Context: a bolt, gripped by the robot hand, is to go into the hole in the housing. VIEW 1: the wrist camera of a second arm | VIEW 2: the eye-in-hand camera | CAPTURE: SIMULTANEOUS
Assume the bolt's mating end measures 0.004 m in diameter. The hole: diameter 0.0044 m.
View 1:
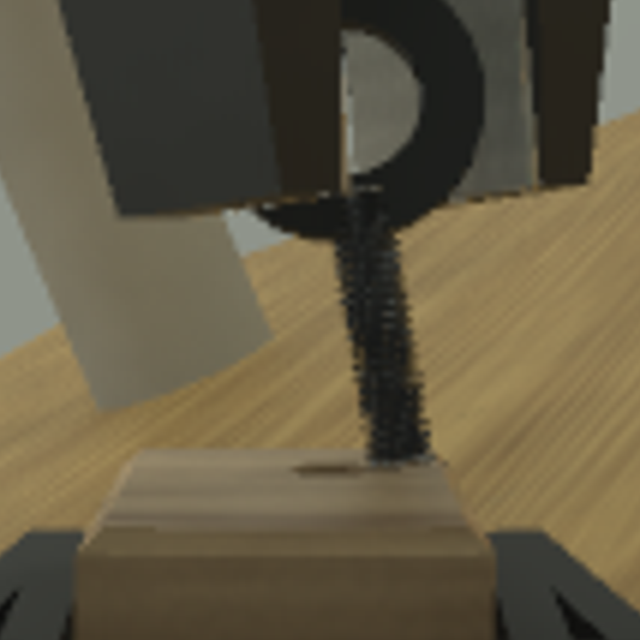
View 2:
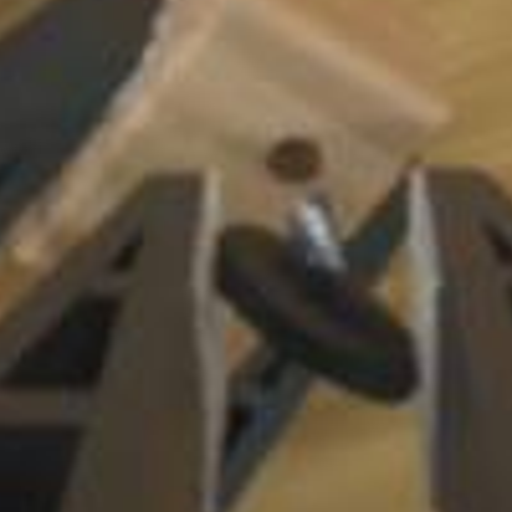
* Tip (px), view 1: (402, 466)
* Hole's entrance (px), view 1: (330, 469)
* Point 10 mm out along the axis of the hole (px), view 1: (330, 294)
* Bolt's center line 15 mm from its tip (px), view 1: (358, 203)
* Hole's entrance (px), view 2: (296, 163)
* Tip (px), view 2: (316, 220)
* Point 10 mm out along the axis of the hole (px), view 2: (296, 233)
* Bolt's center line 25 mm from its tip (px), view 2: (317, 332)
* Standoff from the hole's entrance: 1 mm
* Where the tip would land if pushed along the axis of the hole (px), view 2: (316, 216)
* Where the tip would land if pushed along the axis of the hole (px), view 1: (402, 476)
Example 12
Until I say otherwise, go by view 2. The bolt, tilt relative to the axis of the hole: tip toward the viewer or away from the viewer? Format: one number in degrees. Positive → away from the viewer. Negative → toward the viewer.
15
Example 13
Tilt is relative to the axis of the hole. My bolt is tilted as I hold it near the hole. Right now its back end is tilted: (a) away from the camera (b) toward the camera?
b
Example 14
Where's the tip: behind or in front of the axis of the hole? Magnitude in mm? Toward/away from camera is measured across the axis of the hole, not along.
Behind, 5 mm
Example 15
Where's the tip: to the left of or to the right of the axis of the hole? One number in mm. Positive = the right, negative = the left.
1
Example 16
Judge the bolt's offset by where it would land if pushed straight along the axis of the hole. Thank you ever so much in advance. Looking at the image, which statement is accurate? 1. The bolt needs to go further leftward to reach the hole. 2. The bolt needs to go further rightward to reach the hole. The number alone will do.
1
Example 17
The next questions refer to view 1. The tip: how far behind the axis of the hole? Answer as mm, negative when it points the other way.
-3
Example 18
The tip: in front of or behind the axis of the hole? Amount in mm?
In front, 3 mm
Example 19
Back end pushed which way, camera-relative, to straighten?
Toward the camera.
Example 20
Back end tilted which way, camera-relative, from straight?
Away from the camera.
